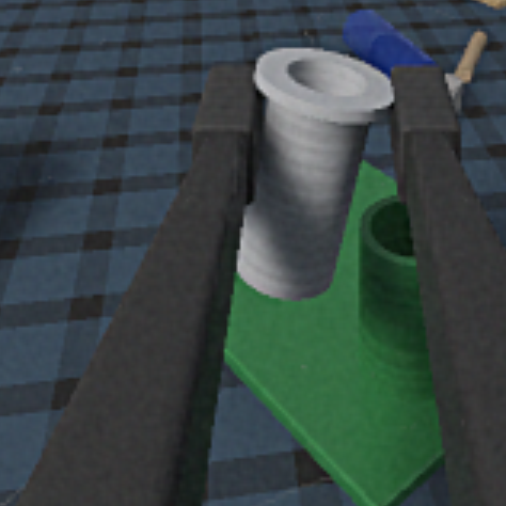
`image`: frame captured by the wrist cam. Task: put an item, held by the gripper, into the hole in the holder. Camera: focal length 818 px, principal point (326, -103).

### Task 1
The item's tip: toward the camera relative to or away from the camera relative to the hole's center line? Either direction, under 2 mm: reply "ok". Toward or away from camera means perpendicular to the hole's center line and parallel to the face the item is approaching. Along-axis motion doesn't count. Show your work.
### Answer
Lower end at (284, 265), hole at (414, 227)
Gap along the axis ≈ 7.5 mm
Pushed straight in, it lands at (284, 303)
Its miss has a component of 79.0 px toward the camera
Scale that way ≈ 3.9 px/mm
Offset = 79.0 / 3.9 = 20.3 mm
Final answer: Toward

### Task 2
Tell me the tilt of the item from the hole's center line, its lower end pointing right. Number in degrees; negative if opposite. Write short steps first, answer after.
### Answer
Lower end at (284, 265)
30 mm back along its center line: (322, 97)
If it were straight, that would be at (281, 101)
The difference has a component of 39.6 px right
At about 6.39 px/mm, that's 39.6 / 6.39 = 6.2 mm
Its upper end leans asin(6.2 / 30) = 12° that way, so its lower end points left
Final answer: -12

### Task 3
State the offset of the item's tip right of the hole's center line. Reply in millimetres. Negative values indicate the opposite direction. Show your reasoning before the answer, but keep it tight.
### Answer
Lower end at (284, 265), hole at (414, 227)
Gap along the axis ≈ 7.5 mm
Pushed straight in, it lands at (284, 303)
Its miss has a component of 128.0 px left
Scale that way ≈ 5.62 px/mm
Offset = 128.0 / 5.62 = 22.8 mm
Final answer: -22.8

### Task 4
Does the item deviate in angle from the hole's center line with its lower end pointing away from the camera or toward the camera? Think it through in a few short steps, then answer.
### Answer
If it were straight, the item would be seen about 50° from end-on
It's seen about 56° from end-on
Its upper end leans 56 - 50 = 6° away from the camera, so its lower end points toward the camera
Final answer: Toward
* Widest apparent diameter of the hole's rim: 89 px
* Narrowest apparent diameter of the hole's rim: 57 px
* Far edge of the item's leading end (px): (287, 236)
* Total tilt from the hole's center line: 13°
